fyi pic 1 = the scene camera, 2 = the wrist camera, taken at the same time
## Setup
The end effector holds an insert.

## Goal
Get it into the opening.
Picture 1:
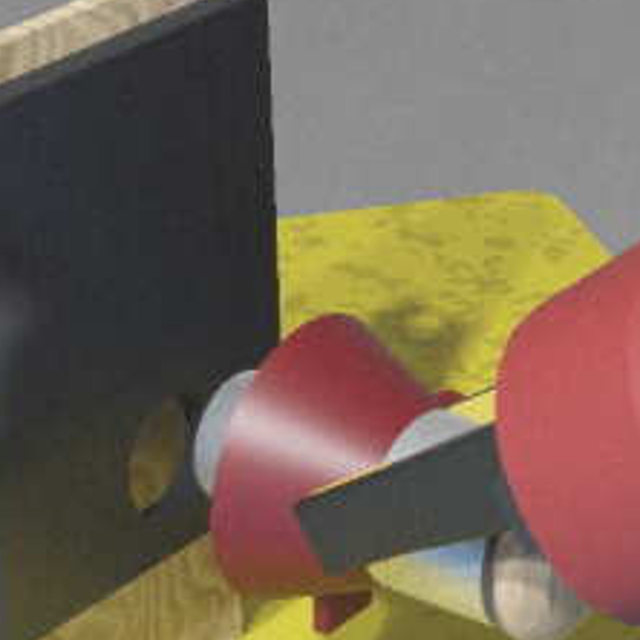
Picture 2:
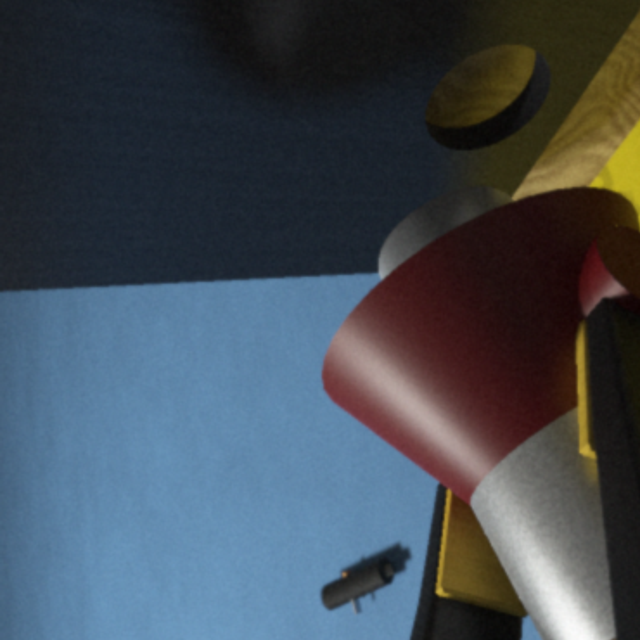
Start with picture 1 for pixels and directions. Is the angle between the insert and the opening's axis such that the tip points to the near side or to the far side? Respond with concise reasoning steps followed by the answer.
Tip at (233, 433)
20 mm back along its center line: (328, 467)
If it were straight, that would be at (327, 461)
The difference has a component of 2.8 px to the far side
At about 3.17 px/mm, that's 2.8 / 3.17 = 0.9 mm
Its tail end leans asin(0.9 / 20) = 3° that way, so its tip points to the near side
Answer: Near side

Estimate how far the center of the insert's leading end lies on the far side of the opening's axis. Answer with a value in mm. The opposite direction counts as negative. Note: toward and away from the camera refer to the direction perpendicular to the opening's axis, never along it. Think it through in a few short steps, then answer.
Picture 1: tip at (233, 433), opening at (171, 456)
Picture 2: tip at (446, 237), opening at (489, 100)
Let g be the gap along the axis, d the offset away from picture 1's camera, and s the offset downward in picture 1
s ≈ -7.1 mm
In picture 1 it looks 9.0 mm out along the axis: 0.82 g + 0.58 d = 9.0
In picture 2 it looks -16.9 mm across the axis (right is positive): 1.0 d + 0.1 s = -16.9
Solving: g = 22.4 mm, d = -16.2 mm
Answer: -16.2

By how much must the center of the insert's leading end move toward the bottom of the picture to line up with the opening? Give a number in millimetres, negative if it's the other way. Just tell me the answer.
+7.1
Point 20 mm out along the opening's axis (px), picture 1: (260, 483)
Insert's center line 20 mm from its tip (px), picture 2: (509, 339)
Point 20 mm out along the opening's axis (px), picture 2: (541, 183)
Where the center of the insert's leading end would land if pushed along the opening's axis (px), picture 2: (393, 136)
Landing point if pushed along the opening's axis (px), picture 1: (131, 403)

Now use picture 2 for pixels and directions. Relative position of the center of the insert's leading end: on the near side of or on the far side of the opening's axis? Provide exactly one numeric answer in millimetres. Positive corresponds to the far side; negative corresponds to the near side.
-4.2

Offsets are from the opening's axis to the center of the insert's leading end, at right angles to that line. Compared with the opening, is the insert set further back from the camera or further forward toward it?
Further forward
